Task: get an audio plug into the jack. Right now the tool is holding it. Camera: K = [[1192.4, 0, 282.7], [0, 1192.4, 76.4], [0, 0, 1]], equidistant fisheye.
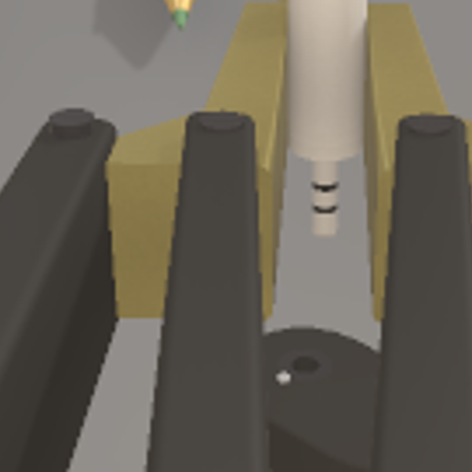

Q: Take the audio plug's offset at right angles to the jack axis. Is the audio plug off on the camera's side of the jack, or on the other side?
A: the camera's side
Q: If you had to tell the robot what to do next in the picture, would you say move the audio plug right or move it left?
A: I'd say move it left.
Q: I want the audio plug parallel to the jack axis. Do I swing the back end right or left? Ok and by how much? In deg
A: 1.3 degrees right
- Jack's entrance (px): (305, 365)
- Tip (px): (324, 234)
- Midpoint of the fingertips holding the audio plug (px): (326, 63)
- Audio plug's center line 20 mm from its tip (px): (326, 105)
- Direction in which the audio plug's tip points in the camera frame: [0.00, 0.93, 0.36]
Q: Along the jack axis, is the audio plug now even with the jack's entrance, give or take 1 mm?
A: No
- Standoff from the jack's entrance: 24.4 mm
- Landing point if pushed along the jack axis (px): (317, 371)
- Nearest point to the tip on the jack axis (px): (310, 228)
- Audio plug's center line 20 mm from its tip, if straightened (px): (329, 106)
